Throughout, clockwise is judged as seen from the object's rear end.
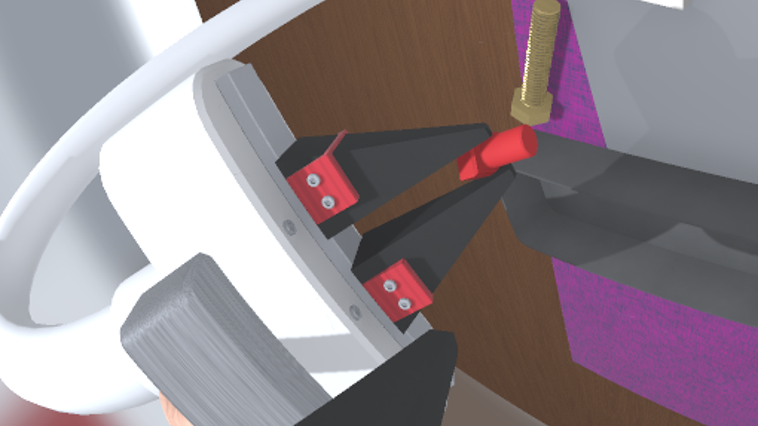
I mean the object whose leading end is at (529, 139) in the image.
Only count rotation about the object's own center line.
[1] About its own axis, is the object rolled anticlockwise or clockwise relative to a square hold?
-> Anticlockwise
